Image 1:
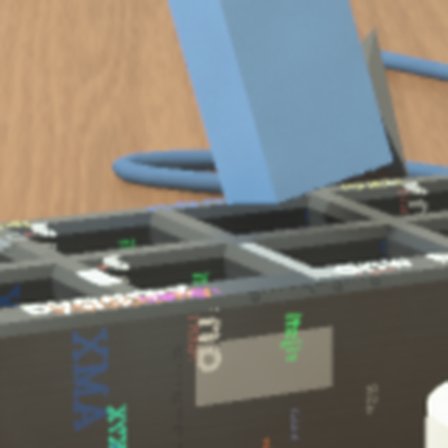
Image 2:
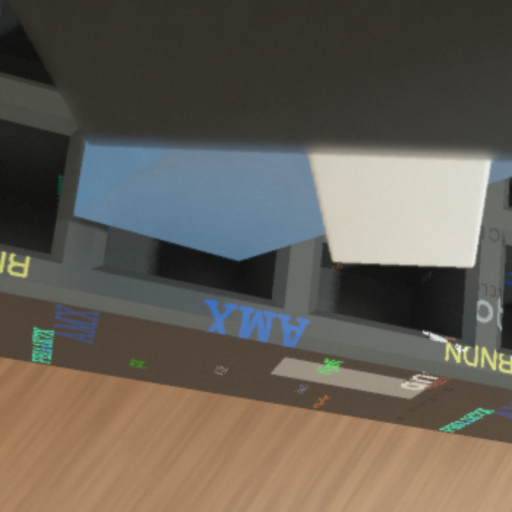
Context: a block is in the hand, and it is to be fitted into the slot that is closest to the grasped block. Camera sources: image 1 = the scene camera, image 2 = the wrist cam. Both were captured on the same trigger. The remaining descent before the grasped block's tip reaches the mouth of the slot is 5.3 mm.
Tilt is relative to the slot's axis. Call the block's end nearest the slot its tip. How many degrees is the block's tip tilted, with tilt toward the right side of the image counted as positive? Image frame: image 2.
-14°
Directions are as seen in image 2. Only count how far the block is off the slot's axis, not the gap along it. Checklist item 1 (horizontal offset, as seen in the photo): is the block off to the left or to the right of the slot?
Left
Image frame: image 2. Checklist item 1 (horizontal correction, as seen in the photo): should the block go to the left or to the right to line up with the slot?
Right
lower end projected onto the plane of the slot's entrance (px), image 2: [164, 194]
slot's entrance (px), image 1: [274, 214]
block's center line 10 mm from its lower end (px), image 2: [193, 163]
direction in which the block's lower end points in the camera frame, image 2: [-0.53, -0.06, 0.85]
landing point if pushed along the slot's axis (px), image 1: [309, 214]
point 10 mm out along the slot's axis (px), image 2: [211, 191]
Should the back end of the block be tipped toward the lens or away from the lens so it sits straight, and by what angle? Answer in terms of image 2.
Away from the lens, 10°
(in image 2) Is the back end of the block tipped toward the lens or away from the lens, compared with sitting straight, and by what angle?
Toward the lens, 10°
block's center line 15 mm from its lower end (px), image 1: [285, 96]
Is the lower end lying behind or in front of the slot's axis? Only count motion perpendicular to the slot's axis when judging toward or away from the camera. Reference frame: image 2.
behind
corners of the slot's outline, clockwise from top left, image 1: [185, 210], [307, 196], [363, 218], [239, 233]
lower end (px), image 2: [169, 178]
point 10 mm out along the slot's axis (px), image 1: [274, 155]
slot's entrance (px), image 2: [199, 220]
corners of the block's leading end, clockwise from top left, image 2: [94, 87], [257, 143], [238, 261], [73, 215]
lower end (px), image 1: [309, 183]
